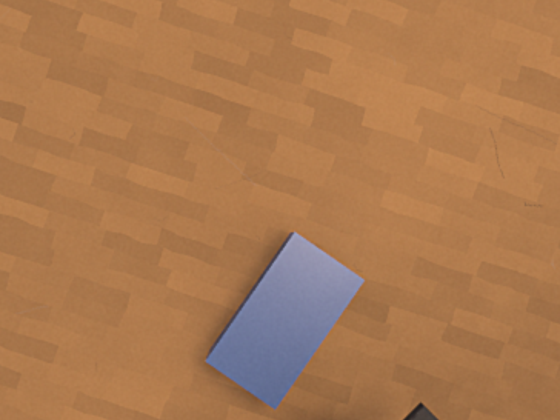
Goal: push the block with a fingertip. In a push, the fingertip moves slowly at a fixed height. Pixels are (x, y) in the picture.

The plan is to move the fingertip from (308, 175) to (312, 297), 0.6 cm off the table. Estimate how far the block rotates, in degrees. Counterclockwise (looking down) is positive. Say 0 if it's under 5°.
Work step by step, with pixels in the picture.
In the picture, it goes mostly down.
The center of mass is at (283, 316).
The push's line passes right of the center of mass.
Pushing down, right of the center of mass, turns it clockwise.
Answer: -17
